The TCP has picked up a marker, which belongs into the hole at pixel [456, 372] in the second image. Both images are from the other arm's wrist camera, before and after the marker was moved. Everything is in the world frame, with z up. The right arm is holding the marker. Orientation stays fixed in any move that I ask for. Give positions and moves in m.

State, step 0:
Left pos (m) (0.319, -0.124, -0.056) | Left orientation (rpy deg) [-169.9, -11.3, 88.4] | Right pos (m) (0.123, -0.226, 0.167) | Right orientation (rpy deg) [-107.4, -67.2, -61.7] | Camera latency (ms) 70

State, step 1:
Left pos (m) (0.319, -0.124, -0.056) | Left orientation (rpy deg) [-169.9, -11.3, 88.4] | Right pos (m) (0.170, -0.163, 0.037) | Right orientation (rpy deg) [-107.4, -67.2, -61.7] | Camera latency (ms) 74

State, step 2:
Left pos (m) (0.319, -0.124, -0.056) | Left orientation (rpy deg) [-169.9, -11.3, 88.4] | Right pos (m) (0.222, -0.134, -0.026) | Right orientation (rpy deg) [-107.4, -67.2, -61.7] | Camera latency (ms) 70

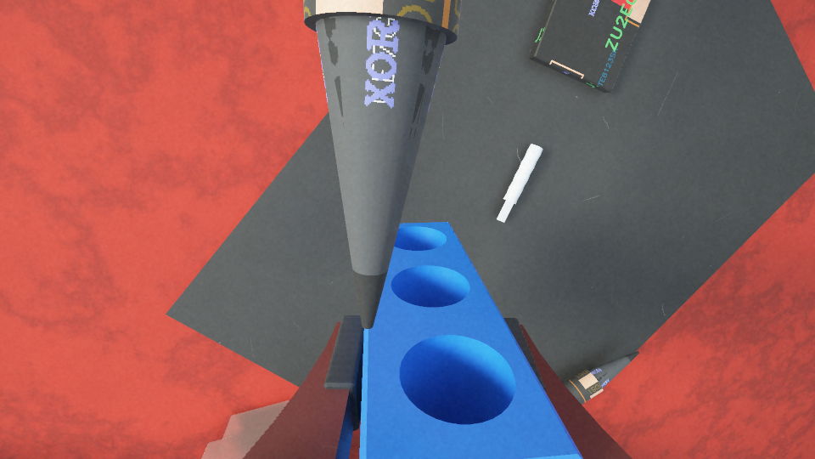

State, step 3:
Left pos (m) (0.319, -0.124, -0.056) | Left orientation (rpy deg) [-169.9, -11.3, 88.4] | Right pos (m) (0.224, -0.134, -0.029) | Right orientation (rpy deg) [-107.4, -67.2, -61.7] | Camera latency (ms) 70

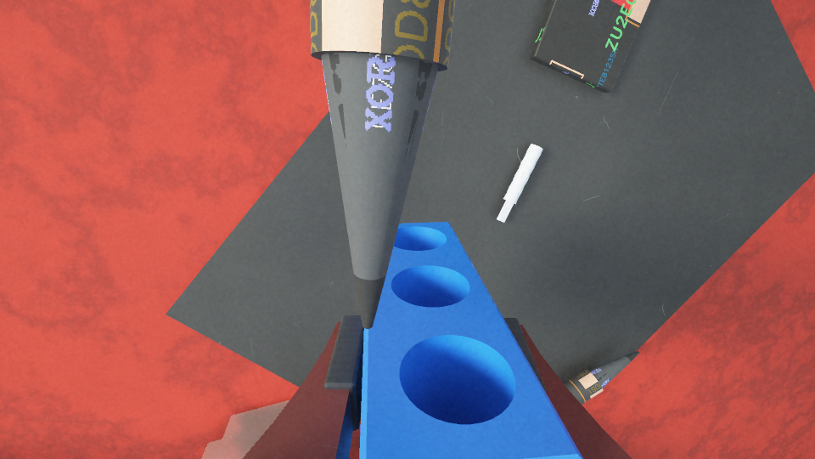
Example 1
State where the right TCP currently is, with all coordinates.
(0.224, -0.134, -0.029)
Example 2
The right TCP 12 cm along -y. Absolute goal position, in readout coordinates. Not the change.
(0.224, -0.254, -0.029)
